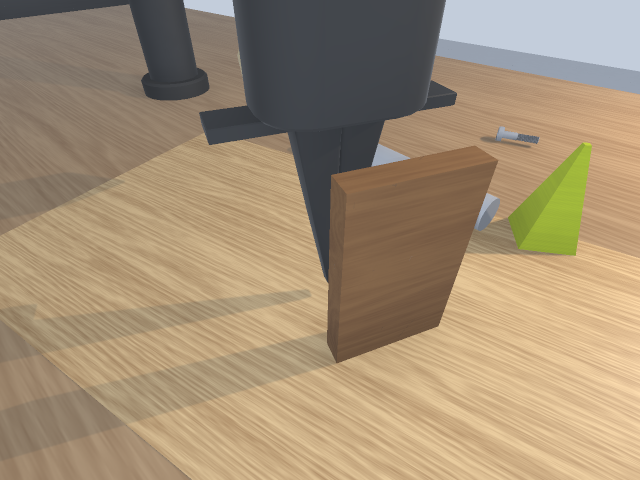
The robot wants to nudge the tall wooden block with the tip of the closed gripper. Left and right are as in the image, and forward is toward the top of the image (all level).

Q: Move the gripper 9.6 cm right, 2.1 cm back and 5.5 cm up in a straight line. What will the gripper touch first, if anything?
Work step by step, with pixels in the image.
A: Path of the gripper's tip: (330, 279) to (531, 234)
Height above the table: 1.0 cm to 6.5 cm
After 5.9 cm, a finger hits the tall wooden block at (436, 153).
Answer: The tall wooden block
